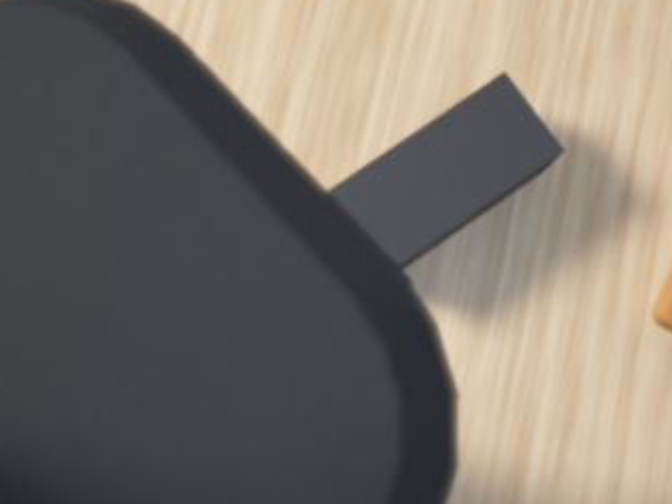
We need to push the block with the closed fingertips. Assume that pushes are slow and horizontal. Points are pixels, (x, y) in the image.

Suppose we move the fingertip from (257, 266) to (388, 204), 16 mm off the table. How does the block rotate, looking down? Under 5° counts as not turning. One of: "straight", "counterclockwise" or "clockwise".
straight
